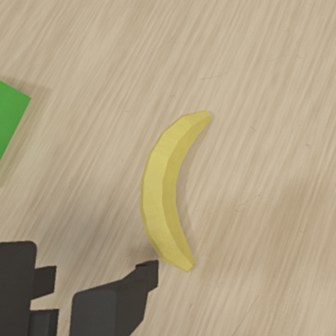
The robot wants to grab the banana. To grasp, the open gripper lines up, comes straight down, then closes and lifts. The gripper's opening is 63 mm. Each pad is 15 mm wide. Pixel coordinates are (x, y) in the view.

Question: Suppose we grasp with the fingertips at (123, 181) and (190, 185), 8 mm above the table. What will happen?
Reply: It's held firmly, and lifts cleanly.
